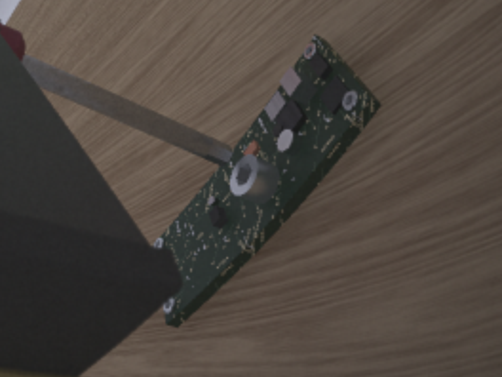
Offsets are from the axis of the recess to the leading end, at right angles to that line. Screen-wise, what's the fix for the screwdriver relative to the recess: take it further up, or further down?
Take it further down on the screen.

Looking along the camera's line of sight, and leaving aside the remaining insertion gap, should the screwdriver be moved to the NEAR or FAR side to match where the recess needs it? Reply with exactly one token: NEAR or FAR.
NEAR
